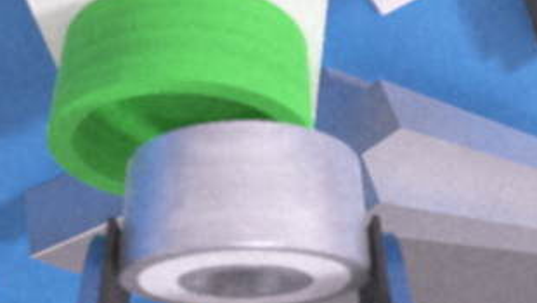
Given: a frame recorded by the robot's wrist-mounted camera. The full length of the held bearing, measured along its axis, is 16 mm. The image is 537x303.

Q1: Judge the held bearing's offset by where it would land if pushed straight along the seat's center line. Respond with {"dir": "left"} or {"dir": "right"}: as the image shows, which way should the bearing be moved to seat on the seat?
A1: {"dir": "left"}
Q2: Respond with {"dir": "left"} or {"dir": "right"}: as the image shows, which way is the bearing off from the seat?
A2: {"dir": "right"}
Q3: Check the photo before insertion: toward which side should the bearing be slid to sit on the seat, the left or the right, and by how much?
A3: The left, 9.5 mm
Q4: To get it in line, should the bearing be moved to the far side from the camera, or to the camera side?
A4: To the far side from the camera, 7.0 mm.
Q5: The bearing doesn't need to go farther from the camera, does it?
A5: Yes, it does.
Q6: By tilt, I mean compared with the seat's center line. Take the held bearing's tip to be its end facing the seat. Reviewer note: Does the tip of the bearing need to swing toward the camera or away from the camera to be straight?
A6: The tip needs to swing 3° away from the camera.
